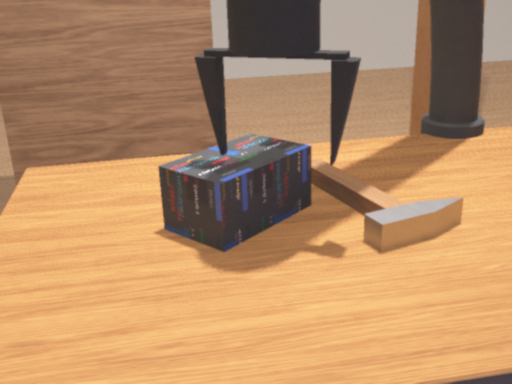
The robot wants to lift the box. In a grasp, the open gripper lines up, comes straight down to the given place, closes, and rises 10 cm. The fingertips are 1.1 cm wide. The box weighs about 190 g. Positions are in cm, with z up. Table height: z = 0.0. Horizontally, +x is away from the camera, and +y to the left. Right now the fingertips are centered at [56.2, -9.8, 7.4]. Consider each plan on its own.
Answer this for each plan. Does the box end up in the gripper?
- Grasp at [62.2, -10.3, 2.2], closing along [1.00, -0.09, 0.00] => No.
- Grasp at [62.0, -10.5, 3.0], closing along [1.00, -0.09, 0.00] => No.
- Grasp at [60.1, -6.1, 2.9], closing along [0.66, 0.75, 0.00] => Yes.
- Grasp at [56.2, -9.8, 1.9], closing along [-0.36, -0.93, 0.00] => No.
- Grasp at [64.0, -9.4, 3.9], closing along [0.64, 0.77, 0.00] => Yes.
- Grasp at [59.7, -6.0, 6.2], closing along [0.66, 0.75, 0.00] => Yes.
